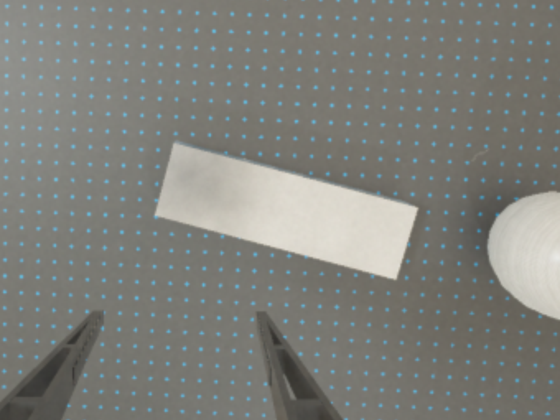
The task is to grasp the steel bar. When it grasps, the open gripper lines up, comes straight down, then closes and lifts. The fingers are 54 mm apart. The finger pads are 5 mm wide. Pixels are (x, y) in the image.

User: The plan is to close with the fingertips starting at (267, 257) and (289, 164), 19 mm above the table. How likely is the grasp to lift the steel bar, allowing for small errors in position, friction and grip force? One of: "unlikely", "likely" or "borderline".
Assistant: borderline
